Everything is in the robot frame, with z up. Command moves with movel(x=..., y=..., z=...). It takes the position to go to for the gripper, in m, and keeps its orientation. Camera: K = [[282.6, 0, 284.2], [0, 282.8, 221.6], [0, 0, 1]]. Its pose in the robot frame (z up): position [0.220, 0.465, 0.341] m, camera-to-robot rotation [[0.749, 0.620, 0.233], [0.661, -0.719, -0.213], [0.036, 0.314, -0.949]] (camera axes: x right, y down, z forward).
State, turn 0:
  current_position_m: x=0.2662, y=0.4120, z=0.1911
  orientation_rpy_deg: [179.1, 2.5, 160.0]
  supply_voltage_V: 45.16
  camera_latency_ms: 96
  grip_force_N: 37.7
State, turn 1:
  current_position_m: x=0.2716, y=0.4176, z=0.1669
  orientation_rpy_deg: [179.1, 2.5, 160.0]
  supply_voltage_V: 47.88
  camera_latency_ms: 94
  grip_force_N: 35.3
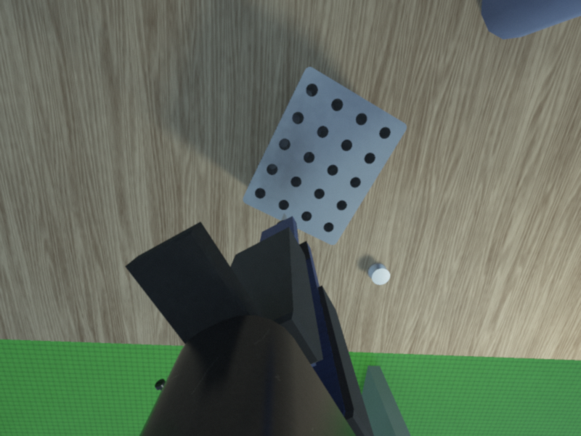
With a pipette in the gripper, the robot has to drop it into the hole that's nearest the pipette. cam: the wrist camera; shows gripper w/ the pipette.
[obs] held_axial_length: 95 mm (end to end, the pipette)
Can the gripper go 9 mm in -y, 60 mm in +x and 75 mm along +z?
movel(x=0.3316, y=0.4086, z=0.2419)
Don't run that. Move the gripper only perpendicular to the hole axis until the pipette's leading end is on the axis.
movel(x=0.2716, y=0.4181, z=0.1669)
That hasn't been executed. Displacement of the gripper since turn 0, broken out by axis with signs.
x=0.0054, y=0.0056, z=-0.0242
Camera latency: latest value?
94 ms
